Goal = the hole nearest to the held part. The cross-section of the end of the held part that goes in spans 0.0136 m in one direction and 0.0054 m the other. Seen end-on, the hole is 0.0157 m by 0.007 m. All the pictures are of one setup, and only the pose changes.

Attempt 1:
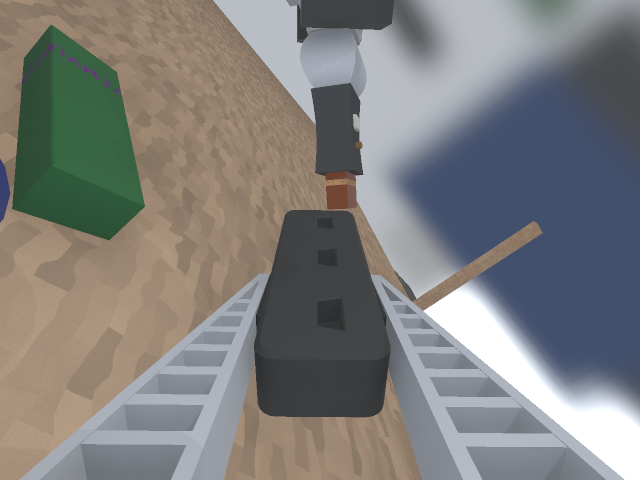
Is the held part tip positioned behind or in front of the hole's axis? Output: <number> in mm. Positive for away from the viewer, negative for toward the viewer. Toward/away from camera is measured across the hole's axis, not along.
1.4
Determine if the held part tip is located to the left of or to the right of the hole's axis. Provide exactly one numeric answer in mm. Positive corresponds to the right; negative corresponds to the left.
2.2
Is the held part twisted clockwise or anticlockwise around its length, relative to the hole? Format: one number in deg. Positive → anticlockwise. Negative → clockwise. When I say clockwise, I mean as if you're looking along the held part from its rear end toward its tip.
-15.0
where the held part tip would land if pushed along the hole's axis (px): (337, 309)
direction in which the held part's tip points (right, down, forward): [0.05, 0.99, 0.09]

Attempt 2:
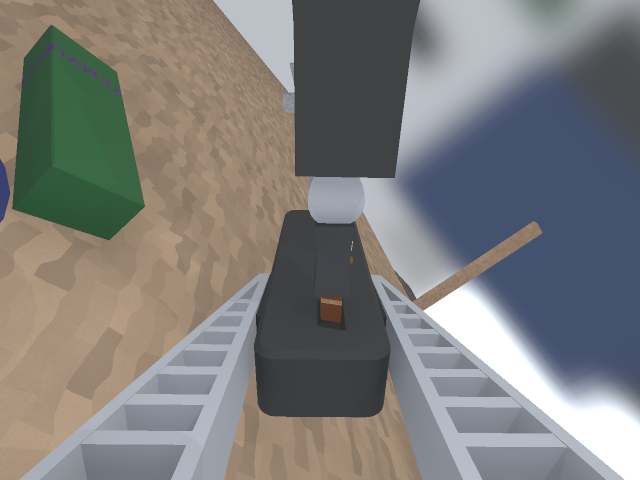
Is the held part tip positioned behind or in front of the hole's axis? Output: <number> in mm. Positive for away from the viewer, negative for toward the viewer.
0.0
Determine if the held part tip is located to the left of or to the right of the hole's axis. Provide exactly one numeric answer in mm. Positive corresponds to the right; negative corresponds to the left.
0.0
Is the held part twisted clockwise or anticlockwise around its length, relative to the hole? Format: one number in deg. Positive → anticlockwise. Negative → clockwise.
0.0
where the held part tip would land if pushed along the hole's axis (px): (329, 311)
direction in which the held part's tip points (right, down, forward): [-0.02, 0.92, 0.40]

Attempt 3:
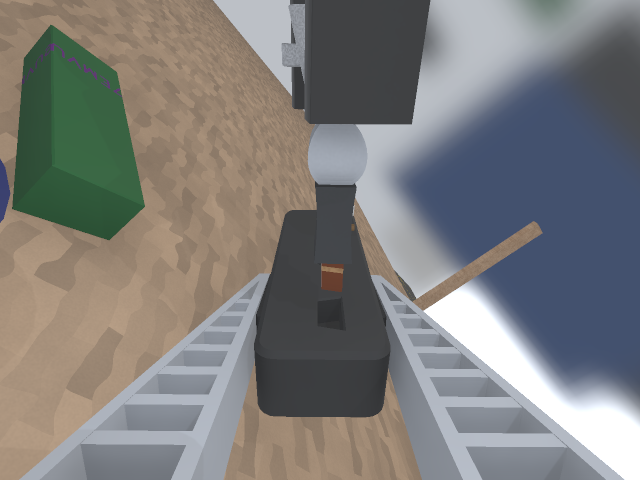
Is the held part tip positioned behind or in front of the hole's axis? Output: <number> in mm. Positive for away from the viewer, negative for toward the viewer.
0.3
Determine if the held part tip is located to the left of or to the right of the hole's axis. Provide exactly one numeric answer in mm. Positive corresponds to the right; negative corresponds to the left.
-0.1
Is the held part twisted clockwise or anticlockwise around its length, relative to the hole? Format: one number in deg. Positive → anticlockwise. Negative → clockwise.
0.0
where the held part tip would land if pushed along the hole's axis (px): (329, 311)
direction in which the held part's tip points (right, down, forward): [-0.02, 0.92, 0.40]

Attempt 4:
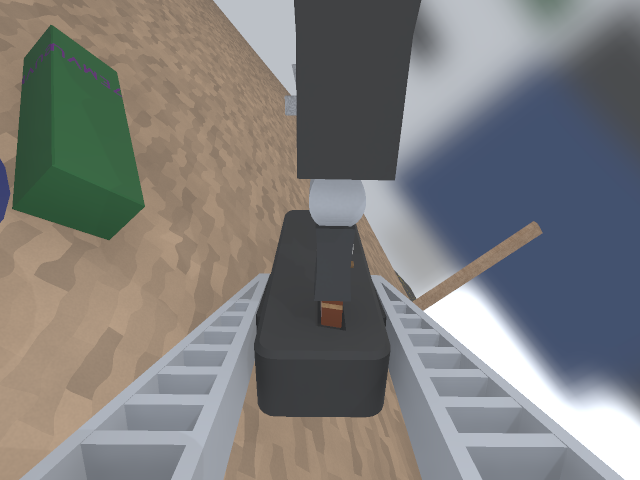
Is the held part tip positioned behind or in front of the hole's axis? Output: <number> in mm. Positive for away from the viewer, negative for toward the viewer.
-1.8
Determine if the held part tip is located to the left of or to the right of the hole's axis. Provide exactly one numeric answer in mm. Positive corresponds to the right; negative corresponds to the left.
0.2
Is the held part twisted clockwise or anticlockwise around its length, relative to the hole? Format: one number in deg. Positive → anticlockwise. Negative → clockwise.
0.0
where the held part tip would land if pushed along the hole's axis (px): (330, 315)
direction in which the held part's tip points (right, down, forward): [-0.03, 0.93, 0.36]

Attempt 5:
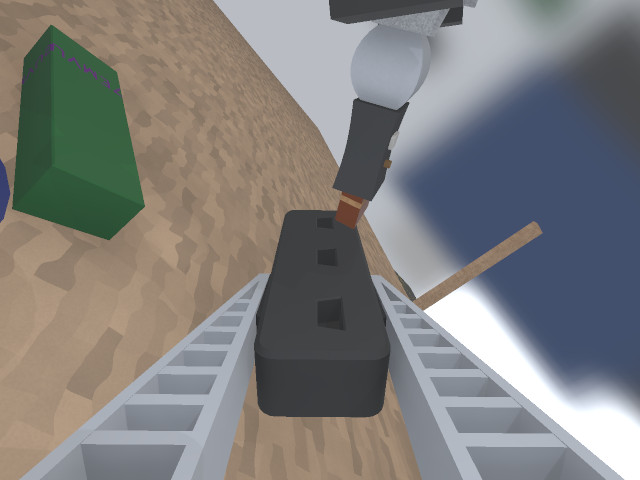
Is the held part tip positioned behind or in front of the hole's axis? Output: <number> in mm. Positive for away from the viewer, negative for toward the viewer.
0.5
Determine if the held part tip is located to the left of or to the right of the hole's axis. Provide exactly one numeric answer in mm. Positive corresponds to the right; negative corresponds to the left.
4.4
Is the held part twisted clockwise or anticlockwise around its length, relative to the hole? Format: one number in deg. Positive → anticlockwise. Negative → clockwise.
-20.0
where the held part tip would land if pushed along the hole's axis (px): (345, 311)
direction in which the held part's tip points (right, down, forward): [-0.20, 0.82, 0.53]

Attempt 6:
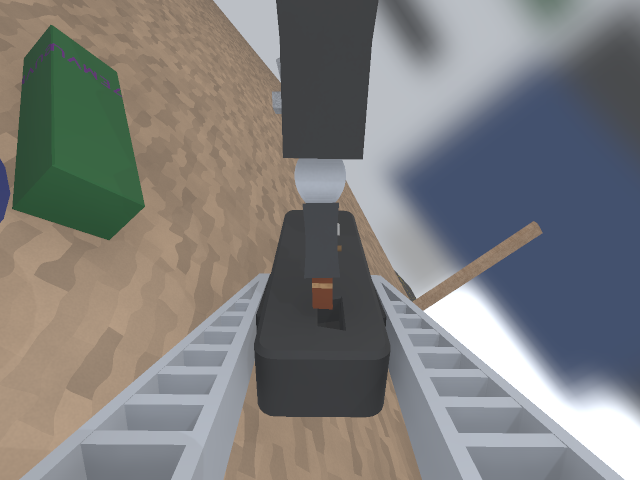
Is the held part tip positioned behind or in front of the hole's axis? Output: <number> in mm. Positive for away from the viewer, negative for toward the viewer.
-0.1
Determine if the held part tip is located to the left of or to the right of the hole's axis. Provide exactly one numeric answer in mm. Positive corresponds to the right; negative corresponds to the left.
-2.2
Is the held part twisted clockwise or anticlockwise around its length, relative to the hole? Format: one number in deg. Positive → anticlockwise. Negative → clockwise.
-0.2
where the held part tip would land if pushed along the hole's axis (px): (322, 311)
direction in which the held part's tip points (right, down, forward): [0.02, 0.99, 0.10]

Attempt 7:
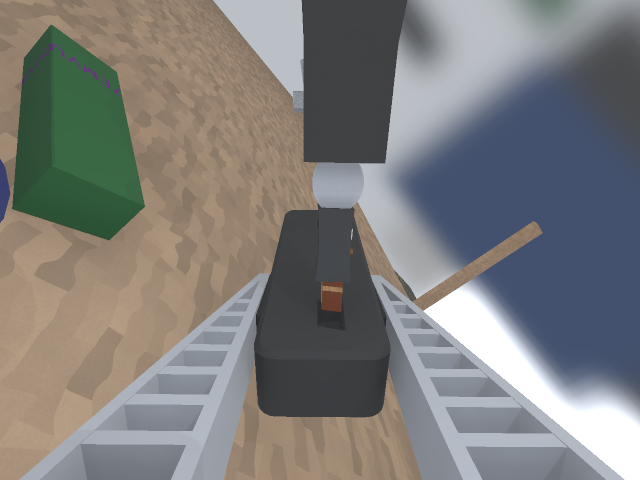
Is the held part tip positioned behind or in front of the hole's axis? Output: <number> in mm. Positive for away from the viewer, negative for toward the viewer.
1.9
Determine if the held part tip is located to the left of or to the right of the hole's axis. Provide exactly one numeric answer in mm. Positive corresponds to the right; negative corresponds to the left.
0.1
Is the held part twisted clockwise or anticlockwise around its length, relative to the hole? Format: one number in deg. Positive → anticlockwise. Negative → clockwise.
0.0
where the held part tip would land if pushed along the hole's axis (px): (330, 307)
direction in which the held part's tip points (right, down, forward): [-0.04, 0.98, 0.19]

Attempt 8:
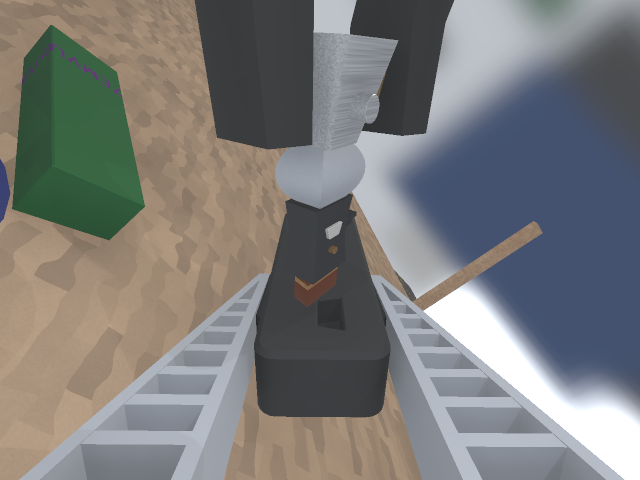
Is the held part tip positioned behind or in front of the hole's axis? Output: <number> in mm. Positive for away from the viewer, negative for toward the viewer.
-0.2
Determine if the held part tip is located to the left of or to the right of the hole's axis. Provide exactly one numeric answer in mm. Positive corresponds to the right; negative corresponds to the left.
-4.5
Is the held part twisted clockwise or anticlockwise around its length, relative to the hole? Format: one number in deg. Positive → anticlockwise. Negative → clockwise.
-36.1
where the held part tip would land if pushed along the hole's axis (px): (313, 311)
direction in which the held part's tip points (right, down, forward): [-0.06, 0.88, 0.47]
